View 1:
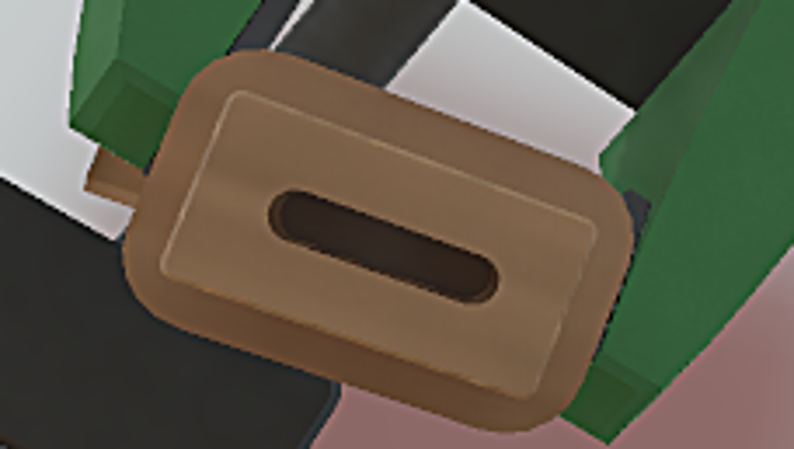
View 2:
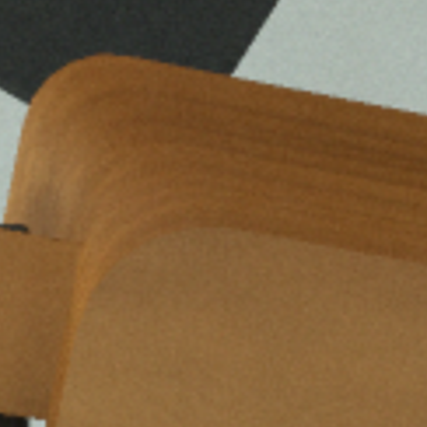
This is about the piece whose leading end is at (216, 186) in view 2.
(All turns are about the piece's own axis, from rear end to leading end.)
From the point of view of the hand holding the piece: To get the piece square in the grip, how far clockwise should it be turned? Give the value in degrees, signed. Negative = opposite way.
-12
